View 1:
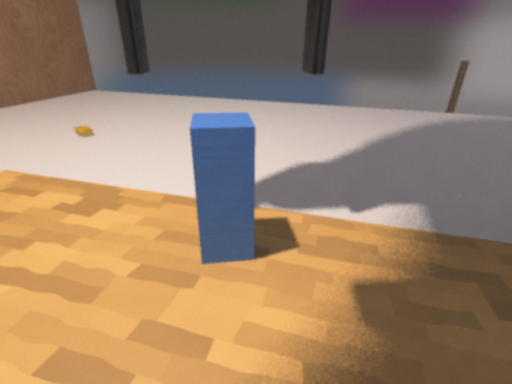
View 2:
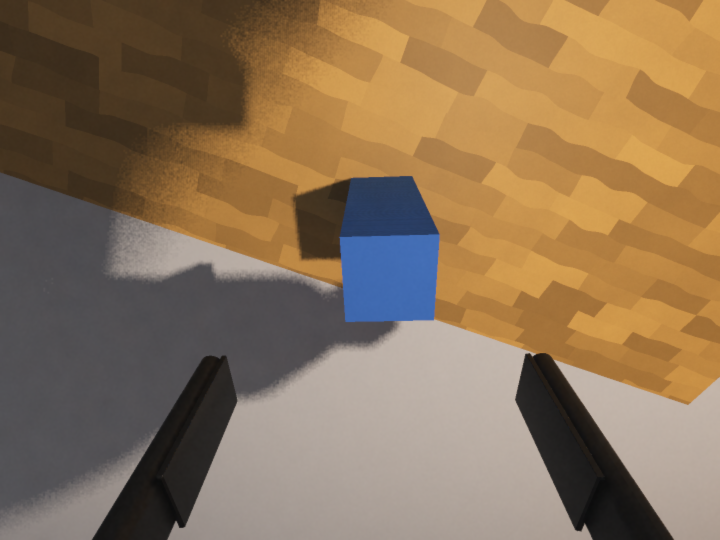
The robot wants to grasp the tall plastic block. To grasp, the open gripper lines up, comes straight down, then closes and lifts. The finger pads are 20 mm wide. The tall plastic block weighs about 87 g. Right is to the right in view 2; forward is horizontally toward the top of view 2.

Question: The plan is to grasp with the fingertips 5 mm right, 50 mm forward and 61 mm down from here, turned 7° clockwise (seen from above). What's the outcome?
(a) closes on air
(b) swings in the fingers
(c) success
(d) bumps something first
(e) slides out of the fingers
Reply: e
